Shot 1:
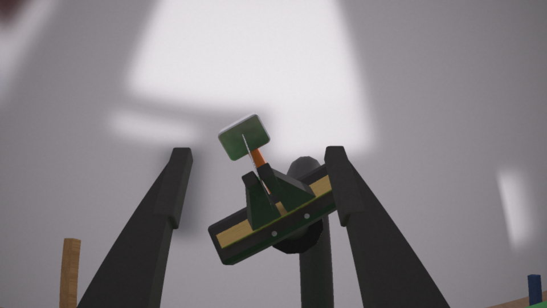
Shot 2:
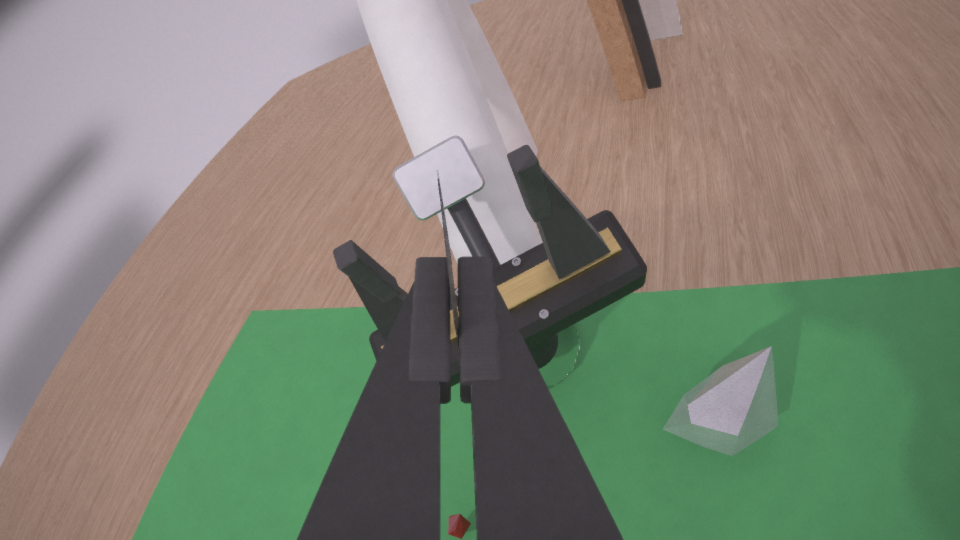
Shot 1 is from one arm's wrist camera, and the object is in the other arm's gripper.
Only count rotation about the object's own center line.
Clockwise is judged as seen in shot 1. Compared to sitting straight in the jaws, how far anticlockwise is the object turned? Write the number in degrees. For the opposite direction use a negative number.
-6
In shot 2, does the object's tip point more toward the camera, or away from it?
Away
